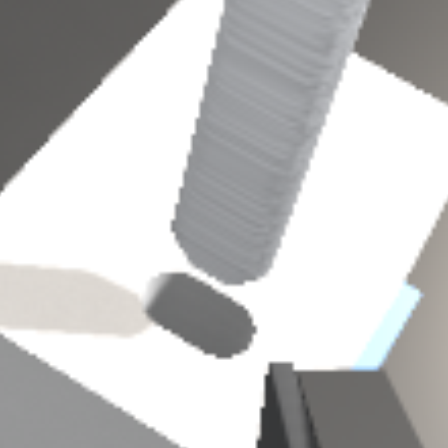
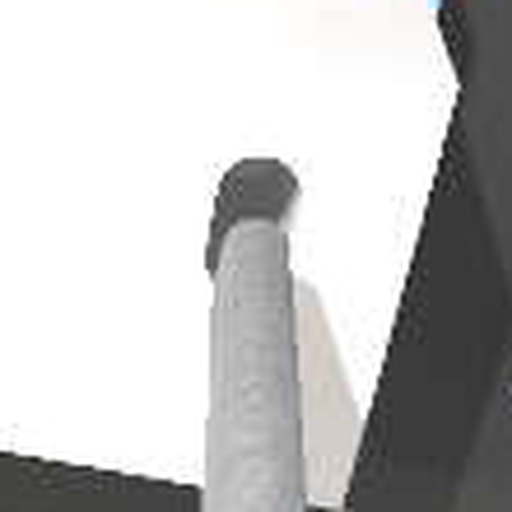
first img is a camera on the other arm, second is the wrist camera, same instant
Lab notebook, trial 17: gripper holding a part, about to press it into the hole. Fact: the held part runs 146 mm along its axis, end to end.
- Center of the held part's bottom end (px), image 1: (216, 264)
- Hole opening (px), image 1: (198, 313)
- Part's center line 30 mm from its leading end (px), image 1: (273, 74)
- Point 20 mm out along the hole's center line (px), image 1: (230, 207)
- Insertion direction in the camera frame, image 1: [-0.05, 0.45, 0.89]
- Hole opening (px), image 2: (253, 230)
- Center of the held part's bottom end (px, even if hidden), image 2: (249, 266)
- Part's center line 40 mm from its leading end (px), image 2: (251, 485)
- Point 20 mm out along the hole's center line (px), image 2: (254, 317)
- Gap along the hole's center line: 9.5 mm
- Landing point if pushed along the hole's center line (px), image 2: (248, 227)
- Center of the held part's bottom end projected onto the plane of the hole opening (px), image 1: (201, 311)
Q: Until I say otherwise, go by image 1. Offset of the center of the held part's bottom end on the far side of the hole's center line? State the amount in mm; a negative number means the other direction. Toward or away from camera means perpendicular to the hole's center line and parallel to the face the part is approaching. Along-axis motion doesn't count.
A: 0.4
